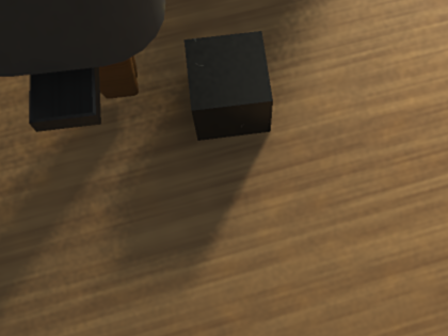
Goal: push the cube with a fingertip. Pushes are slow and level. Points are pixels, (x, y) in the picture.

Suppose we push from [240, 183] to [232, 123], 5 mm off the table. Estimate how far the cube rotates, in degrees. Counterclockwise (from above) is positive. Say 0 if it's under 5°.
0
